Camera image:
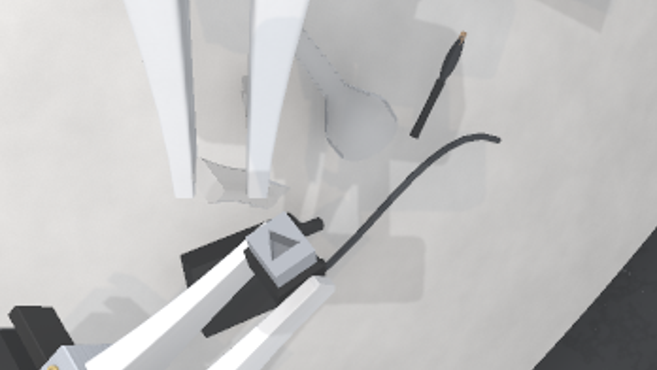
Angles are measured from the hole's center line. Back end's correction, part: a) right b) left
a
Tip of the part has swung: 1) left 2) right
2
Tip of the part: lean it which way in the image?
Left
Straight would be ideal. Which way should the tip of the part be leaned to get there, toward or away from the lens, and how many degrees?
Toward the lens, 17°
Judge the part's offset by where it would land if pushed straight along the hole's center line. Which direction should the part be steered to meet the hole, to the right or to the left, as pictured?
It should be steered to the left.
